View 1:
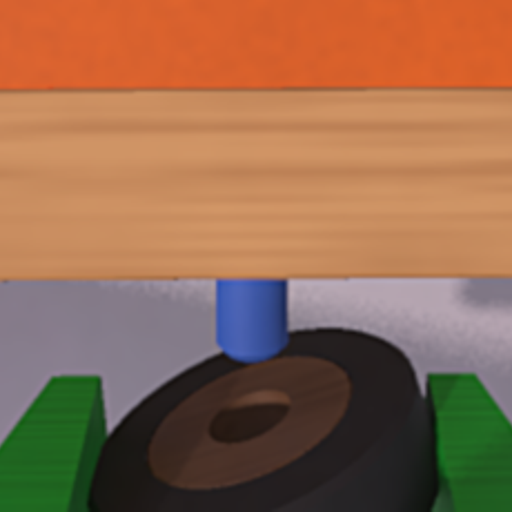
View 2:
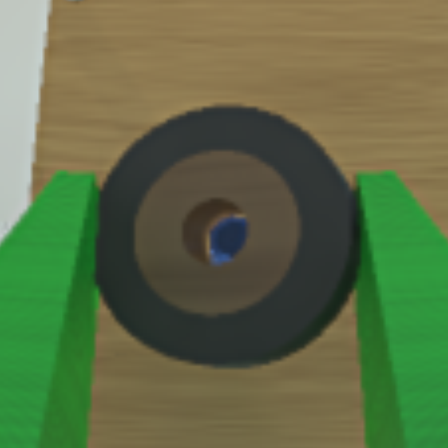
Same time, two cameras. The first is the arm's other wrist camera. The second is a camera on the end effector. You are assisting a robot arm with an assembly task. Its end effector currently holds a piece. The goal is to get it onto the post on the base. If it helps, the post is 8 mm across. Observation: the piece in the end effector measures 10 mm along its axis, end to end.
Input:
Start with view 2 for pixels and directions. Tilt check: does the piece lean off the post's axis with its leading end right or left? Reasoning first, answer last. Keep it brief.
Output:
Leading end at [237, 245]
10 mm back along its center line: [214, 231]
If it were straight, that would be at [236, 230]
The difference has a component of 22.2 px left
At about 7.49 px/mm, that's 22.2 / 7.49 = 3.0 mm
Its rear end leans asin(3.0 / 10) = 17° that way, so its leading end points right
=> Right

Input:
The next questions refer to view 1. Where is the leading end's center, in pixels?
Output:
[249, 416]

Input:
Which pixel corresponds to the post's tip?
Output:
[252, 349]

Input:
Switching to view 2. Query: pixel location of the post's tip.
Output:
[235, 239]

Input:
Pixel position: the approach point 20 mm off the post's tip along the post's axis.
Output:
[234, 208]

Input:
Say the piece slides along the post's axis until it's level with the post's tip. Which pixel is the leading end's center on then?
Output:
[237, 253]

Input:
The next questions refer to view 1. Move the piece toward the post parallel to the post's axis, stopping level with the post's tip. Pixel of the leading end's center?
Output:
[249, 358]
